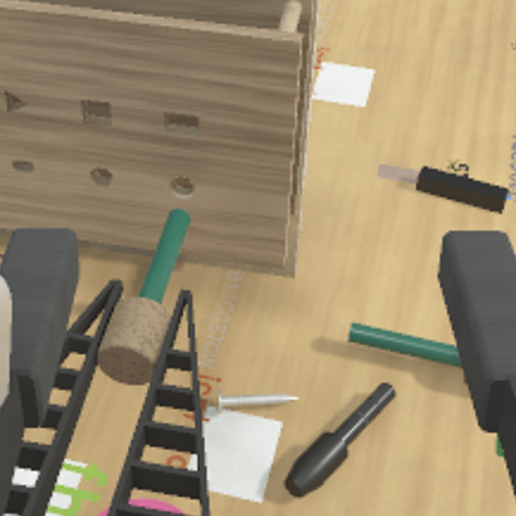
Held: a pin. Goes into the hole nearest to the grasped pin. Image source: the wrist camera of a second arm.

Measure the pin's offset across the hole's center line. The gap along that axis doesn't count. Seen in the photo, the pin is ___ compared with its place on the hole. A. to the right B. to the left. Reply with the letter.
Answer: A
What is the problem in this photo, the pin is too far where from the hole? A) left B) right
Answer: B
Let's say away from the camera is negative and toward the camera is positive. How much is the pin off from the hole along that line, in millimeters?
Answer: +1.6 mm
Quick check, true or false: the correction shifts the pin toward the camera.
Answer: False
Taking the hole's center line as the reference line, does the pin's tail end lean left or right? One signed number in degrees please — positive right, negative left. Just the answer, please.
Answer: -0.8
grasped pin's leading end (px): (179, 217)
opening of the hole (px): (182, 188)
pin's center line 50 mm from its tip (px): (134, 343)
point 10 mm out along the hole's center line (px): (175, 208)
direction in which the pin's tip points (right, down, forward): [0.21, -0.66, 0.72]
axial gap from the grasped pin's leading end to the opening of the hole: 14.4 mm
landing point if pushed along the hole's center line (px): (189, 186)
